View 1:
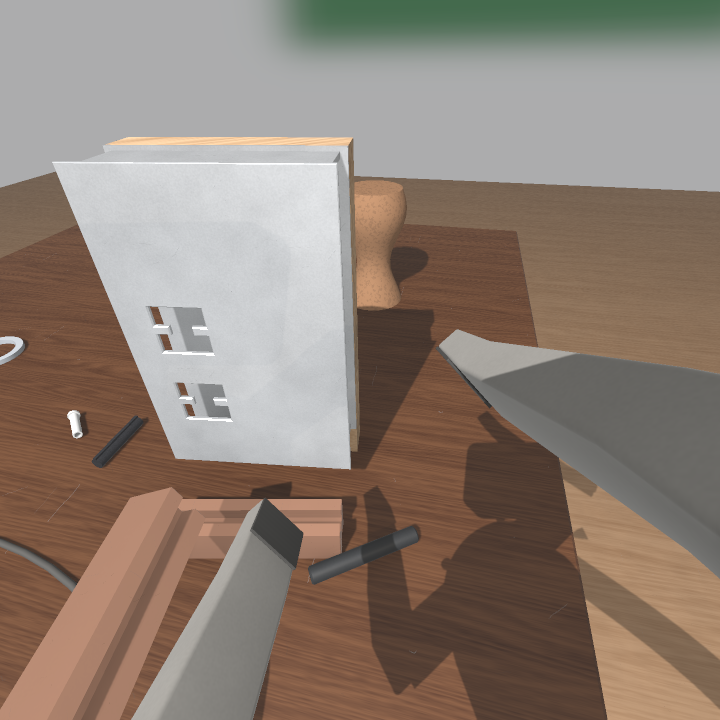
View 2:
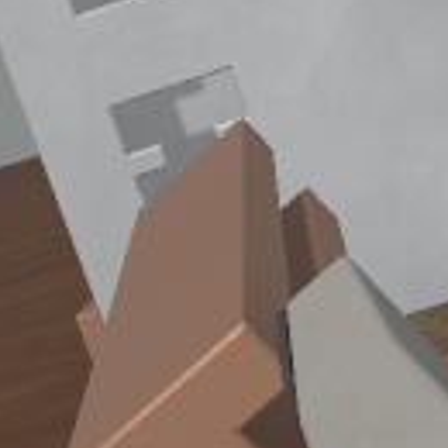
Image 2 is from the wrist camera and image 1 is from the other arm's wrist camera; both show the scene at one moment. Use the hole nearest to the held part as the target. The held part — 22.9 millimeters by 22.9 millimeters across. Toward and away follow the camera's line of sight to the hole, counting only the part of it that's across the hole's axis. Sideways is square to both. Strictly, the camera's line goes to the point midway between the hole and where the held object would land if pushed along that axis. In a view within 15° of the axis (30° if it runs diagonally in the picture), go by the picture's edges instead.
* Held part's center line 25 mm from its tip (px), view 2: [238, 256]
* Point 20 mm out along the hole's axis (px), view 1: [188, 428]
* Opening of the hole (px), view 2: [191, 147]
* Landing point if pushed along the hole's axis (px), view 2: [238, 137]
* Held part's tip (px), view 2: [238, 213]
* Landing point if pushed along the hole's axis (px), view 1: [221, 405]
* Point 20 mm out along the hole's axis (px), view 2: [187, 167]

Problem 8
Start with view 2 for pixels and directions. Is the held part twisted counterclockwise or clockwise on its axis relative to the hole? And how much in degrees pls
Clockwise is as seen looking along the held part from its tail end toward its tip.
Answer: 24° counterclockwise
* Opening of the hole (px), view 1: [203, 402]

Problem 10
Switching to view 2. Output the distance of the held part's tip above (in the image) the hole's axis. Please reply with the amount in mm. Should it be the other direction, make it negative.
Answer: 2.0

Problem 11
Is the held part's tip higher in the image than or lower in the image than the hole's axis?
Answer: Higher
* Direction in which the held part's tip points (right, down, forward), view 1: [0.08, -0.59, 0.80]
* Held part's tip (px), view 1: [169, 507]
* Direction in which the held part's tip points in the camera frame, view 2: [0.00, -0.22, 0.98]
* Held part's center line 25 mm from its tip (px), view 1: [139, 564]
